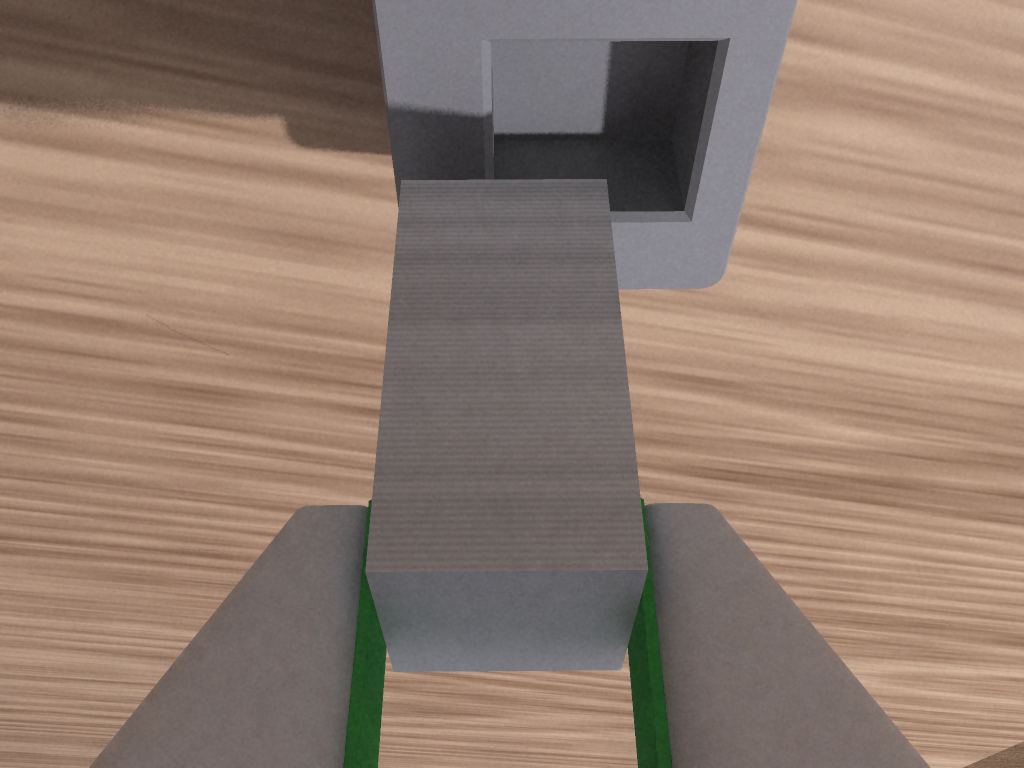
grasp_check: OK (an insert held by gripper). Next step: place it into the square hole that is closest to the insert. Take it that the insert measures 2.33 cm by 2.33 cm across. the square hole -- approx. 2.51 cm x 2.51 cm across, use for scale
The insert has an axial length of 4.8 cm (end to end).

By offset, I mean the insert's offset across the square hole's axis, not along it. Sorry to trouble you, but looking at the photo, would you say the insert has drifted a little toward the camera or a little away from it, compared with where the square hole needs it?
away
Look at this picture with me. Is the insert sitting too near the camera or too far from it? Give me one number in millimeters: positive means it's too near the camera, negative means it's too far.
-9 mm
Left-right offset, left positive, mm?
12 mm
